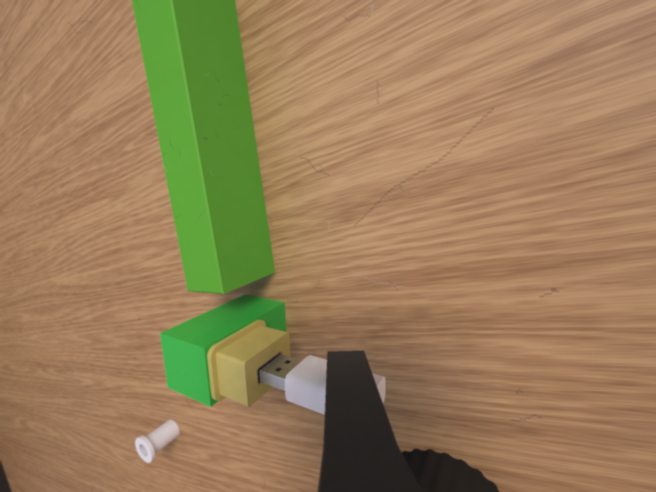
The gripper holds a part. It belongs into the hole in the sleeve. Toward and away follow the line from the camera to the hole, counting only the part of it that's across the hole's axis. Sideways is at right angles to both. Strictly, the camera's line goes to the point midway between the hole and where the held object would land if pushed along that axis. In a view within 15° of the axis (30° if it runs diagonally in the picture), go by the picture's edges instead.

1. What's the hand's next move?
It's lined up and straight, so push it straight in.
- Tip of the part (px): [270, 367]
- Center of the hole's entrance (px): [270, 367]
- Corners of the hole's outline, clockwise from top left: [257, 369], [280, 352], [281, 364], [258, 383]
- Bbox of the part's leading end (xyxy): [258, 353, 281, 382]
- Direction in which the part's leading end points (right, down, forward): [-0.87, -0.08, 0.49]
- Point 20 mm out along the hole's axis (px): [318, 383]
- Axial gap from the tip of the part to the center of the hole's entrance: 0.1 mm
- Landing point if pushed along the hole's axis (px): [270, 367]
